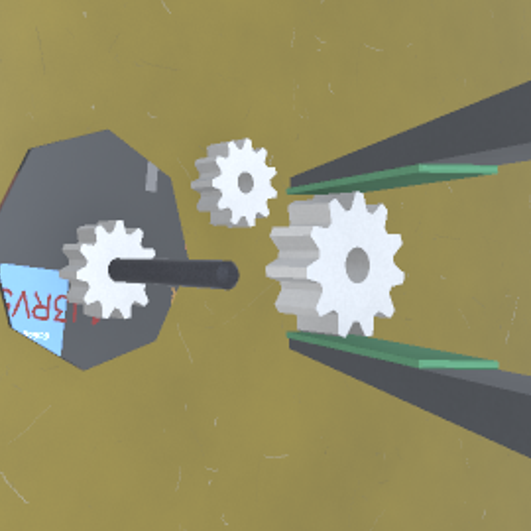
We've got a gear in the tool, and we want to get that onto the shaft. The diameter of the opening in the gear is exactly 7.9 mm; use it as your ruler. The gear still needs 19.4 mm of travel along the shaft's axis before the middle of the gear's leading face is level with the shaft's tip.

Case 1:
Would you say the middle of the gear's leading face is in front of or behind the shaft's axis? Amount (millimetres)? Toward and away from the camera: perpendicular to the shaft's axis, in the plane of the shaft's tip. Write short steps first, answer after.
Leading end at [315, 264], shaft at [233, 275]
Gap along the axis ≈ 19.4 mm
Pushed straight on, it lands at [246, 262]
Its miss has a component of 12.4 px away from the viewer
Scale that way ≈ 2.86 px/mm
Offset = 12.4 / 2.86 = 4.3 mm
Answer: Behind, 4.3 mm
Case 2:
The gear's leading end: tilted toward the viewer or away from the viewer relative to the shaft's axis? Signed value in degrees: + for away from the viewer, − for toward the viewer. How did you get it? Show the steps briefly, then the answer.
If it were straight, the gear would be seen about 53° from end-on
It's seen about 53° from end-on
Its tail end leans 53 - 53 = 0°
Answer: 0
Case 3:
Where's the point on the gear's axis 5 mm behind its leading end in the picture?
[336, 264]
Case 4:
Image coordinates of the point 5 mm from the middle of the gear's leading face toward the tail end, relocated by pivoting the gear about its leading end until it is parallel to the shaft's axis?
[336, 264]
